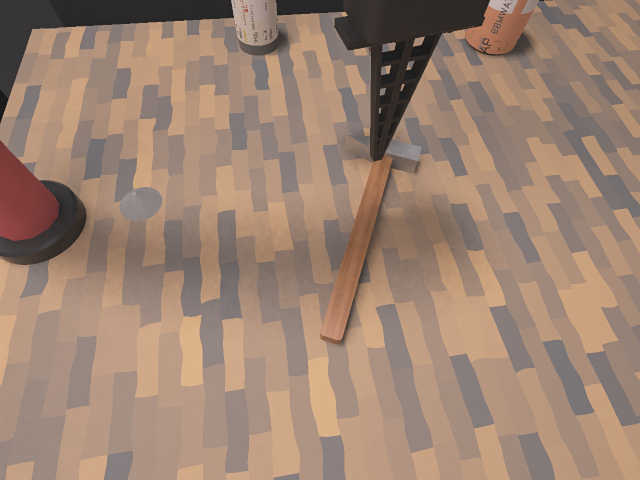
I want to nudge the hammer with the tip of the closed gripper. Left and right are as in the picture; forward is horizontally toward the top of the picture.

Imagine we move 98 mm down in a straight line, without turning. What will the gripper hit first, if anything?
The hammer
